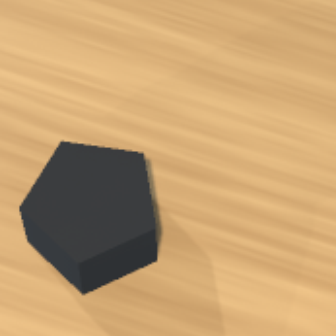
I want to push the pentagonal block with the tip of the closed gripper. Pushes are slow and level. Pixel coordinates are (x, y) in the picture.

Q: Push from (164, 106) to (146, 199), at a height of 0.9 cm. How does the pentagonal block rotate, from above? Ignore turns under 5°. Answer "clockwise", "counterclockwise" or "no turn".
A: clockwise
